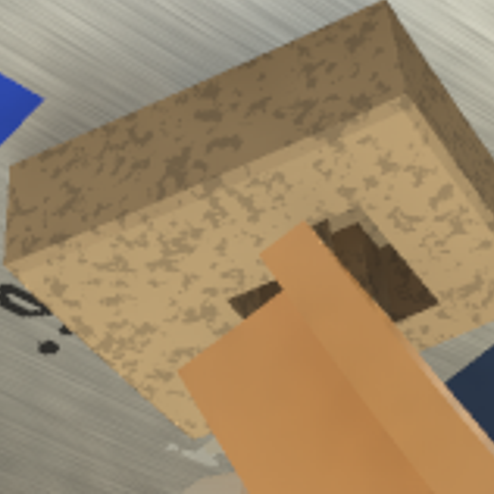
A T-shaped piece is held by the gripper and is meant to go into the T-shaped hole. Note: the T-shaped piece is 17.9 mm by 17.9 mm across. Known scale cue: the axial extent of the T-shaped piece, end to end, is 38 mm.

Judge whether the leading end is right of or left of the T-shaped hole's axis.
left

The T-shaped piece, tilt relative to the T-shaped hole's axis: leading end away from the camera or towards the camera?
away

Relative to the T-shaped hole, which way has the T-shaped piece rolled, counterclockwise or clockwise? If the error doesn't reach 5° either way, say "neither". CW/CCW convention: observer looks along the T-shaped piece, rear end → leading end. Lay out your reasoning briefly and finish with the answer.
Across its leading end, its midline runs from [200, 392] to [352, 276]
Matched to the T-shaped hole, that would run from [200, 392] to [352, 276]
So it's rolled about 0°
Answer: neither

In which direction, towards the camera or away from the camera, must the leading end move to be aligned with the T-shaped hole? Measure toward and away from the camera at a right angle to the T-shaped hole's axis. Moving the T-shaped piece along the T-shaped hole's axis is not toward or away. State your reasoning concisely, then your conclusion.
Leading end at [276, 335], T-shaped hole at [322, 289]
Gap along the axis ≈ 14.4 mm
Pushed straight in, it lands at [261, 222]
Its miss has a component of 73.6 px towards the camera
Scale that way ≈ 6.61 px/mm
Offset = 73.6 / 6.61 = 11.1 mm
Answer: away

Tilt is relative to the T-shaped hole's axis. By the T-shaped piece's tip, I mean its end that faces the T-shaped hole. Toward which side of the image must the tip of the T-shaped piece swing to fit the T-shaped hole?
Right

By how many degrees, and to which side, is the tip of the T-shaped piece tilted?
19° to the left
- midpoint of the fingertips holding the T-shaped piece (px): [404, 449]
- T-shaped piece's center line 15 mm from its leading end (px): [348, 438]
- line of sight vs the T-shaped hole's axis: 49°
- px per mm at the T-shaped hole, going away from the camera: 6.2
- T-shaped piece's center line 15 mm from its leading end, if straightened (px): [295, 469]
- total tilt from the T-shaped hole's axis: 21°
